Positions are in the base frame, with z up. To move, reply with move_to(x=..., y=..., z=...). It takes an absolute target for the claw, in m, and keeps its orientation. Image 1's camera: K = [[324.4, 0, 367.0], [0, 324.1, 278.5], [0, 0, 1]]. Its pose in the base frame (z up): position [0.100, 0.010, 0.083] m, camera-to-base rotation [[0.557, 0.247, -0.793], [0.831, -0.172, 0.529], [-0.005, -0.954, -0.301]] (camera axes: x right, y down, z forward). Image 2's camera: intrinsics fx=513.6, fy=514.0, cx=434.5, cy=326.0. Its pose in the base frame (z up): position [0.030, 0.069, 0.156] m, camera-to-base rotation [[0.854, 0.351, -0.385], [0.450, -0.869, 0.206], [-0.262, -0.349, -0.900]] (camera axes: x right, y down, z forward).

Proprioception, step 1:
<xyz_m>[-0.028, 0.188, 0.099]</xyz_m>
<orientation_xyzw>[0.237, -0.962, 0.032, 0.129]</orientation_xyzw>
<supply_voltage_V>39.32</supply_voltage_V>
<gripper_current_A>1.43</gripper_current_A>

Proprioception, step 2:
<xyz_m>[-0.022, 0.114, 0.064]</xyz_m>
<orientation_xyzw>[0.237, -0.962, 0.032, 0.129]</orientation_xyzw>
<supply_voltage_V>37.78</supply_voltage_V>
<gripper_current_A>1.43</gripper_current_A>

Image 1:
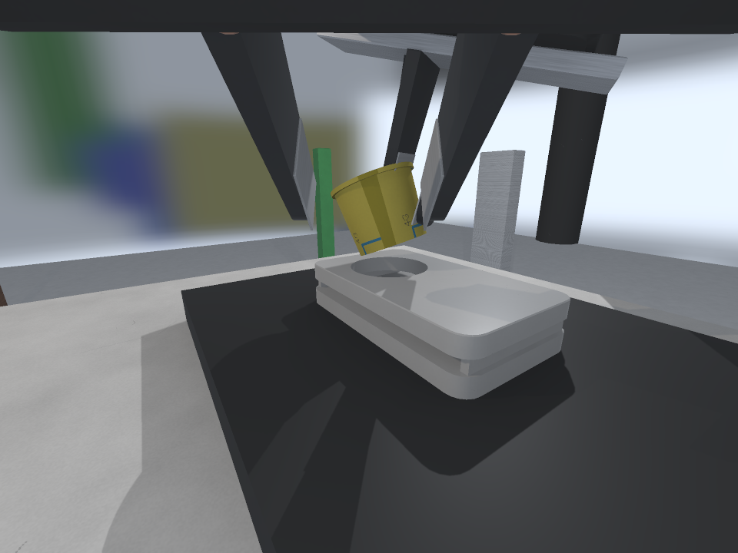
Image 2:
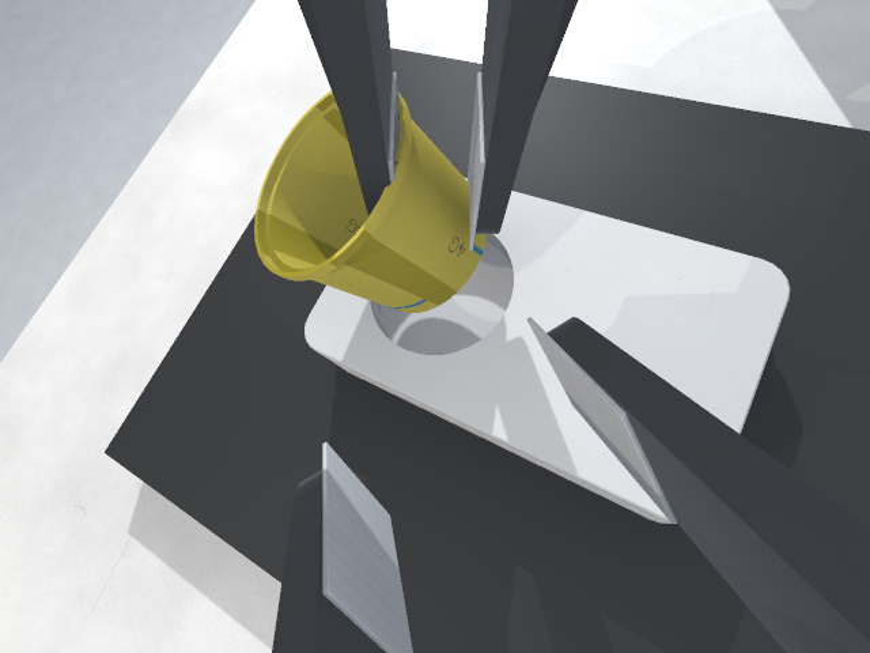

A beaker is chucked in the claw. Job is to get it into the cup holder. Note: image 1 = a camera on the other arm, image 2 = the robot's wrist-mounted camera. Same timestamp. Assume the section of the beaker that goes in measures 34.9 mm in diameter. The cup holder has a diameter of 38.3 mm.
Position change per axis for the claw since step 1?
[0.006, -0.074, -0.035]
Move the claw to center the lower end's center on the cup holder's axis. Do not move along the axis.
move_to(x=-0.019, y=0.109, z=0.064)
